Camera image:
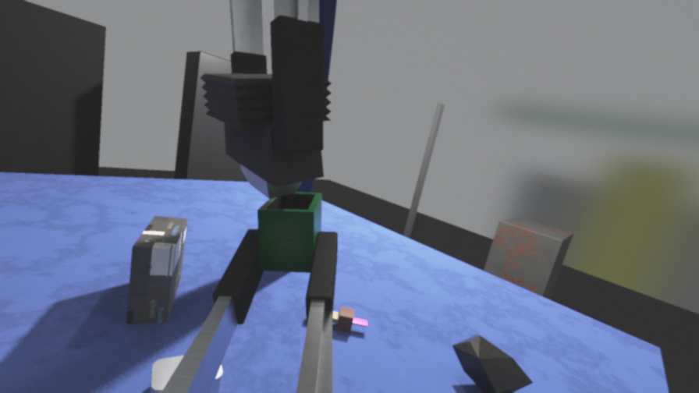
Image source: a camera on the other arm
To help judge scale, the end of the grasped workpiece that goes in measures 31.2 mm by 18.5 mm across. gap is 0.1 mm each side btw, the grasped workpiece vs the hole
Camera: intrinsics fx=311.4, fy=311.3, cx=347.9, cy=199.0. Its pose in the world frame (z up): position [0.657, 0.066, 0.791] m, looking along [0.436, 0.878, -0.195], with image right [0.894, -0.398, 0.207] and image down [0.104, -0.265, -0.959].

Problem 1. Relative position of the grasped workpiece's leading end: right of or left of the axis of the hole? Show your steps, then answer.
Tip at (272,188), hole at (293,200)
Gap along the axis ≈ 5.4 mm
Pushed straight in, it lands at (272,198)
Its miss has a component of 21.1 px left
Scale that way ≈ 2.04 px/mm
Offset = 21.1 / 2.04 = 10.3 mm
Final answer: left
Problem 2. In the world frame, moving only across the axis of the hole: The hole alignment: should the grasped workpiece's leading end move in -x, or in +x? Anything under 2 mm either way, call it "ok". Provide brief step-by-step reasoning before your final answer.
Move right ≈ 10.4 mm, along [0.96, -0.20, 0.18]
Move away from the camera ≈ -4.6 mm, along [0.21, 0.98, 0.01]
x: 10.4 × 0.96 + -4.6 × 0.21 = 9.0 mm
Final answer: +x
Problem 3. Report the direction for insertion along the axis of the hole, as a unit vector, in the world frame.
[0.18, -0.03, -0.98]
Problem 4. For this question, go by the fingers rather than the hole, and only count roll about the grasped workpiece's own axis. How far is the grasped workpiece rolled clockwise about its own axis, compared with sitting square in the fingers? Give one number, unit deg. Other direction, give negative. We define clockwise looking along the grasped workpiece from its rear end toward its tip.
-7
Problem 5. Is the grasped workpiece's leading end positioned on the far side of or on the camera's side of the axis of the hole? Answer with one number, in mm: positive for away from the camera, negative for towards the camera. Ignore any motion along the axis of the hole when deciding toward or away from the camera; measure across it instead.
4.6
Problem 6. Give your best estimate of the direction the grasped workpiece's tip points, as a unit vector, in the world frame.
[0.24, 0.12, -0.96]
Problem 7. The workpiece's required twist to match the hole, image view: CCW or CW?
CW
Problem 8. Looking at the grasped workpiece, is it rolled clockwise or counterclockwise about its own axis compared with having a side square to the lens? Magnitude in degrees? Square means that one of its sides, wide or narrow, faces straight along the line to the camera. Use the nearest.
counterclockwise, 24 deg
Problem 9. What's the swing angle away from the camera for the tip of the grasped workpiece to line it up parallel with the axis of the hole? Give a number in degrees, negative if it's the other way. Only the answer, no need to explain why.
-9
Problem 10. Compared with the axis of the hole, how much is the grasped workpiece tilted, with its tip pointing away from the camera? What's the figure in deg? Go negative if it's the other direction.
9
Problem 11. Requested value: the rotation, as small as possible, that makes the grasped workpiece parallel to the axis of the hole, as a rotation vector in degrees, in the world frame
[-9, 4, -2]
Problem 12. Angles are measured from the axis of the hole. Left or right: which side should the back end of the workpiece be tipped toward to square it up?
Right
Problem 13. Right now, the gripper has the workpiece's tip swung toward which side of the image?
Right
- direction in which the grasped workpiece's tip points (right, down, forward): [-0.03, 0.92, 0.40]
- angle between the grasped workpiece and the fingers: 10 deg
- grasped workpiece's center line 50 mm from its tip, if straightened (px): (269,82)
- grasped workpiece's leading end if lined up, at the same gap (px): (293,190)
